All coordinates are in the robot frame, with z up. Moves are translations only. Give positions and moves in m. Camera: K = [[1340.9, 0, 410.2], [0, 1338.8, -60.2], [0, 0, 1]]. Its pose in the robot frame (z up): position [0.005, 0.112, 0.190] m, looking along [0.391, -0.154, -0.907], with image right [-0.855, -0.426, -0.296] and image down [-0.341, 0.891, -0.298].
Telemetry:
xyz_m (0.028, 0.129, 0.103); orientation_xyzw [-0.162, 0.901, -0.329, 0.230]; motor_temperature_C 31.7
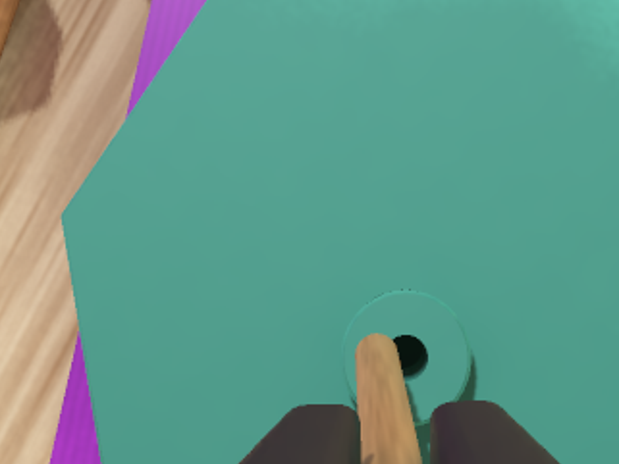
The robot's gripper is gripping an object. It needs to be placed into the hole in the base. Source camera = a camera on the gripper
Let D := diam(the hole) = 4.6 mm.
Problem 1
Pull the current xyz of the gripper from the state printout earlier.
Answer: (0.028, 0.129, 0.103)
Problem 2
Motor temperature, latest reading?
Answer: 31.7 C
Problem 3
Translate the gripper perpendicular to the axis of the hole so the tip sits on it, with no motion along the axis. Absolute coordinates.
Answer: (0.025, 0.128, 0.102)
